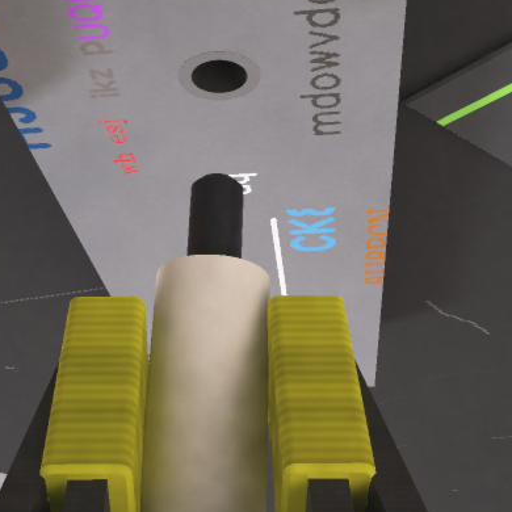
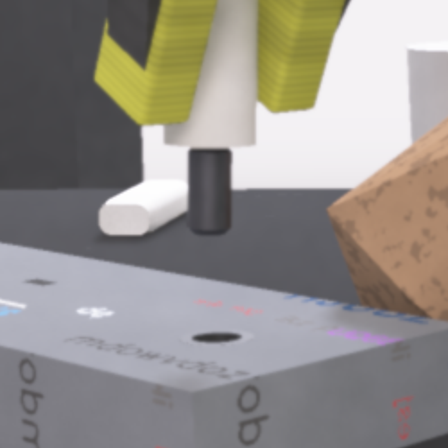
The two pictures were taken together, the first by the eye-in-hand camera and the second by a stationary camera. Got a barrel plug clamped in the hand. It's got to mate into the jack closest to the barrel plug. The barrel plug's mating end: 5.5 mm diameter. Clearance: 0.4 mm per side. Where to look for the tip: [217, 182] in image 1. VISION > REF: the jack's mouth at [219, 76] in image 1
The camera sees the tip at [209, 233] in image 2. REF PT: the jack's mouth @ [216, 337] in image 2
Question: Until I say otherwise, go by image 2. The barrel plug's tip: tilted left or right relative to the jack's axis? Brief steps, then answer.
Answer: Tip at [209, 233]
20 mm back along its center line: [210, 69]
If it were straight, that would be at [204, 70]
The difference has a component of 5.8 px right
At about 8.33 px/mm, that's 5.8 / 8.33 = 0.7 mm
Its tail end leans asin(0.7 / 20) = 2° that way, so its tip points left
Answer: left

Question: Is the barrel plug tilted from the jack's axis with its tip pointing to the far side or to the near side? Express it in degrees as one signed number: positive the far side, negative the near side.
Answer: -1

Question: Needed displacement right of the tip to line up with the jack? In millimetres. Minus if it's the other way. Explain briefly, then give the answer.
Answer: Tip at [209, 233], jack at [216, 337]
Gap along the axis ≈ 12.8 mm
Pushed straight in, it lands at [212, 336]
Its miss has a component of 4.4 px left
Scale that way ≈ 8.15 px/mm
Offset = 4.4 / 8.15 = 0.5 mm
Answer: 0.5

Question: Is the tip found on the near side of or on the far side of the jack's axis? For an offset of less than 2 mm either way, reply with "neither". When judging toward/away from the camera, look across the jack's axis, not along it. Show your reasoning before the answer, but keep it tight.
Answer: Image 2: tip at [209, 233], jack at [216, 337]
Image 1: tip at [217, 182], jack at [219, 76]
Let g be the gap along the axis, d the offset away from image 2's camera, and s the offset to the right in image 2
s ≈ -0.5 mm
In image 2 it looks 12.7 mm out along the axis: 0.98 g + 0.21 d = 12.7
In image 1 it looks -0.1 mm across the axis (right is positive): -0.56 d - 0.83 s = -0.1
Solving: g = 12.8 mm, d = 0.9 mm
Answer: neither
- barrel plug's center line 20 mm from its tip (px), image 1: [208, 366]
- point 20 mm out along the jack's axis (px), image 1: [219, 238]
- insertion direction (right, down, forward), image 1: [0.01, -0.86, 0.51]
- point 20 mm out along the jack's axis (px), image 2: [212, 176]
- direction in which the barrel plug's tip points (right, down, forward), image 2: [-0.02, 0.99, 0.13]
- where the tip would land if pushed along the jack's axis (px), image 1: [217, 82]

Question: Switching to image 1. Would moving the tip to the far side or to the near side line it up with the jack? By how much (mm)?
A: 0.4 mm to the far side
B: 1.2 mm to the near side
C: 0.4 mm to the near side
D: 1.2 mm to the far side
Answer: B

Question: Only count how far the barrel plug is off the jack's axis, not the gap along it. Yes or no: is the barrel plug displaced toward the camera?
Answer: No
